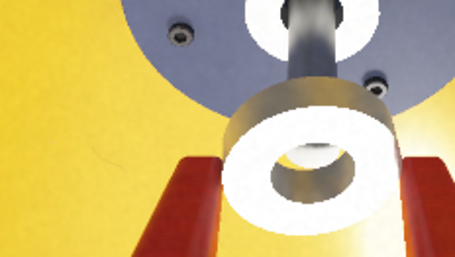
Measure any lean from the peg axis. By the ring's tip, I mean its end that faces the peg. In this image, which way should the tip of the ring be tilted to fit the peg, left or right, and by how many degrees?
Right, 6 degrees
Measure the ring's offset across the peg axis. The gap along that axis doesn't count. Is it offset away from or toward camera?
Toward
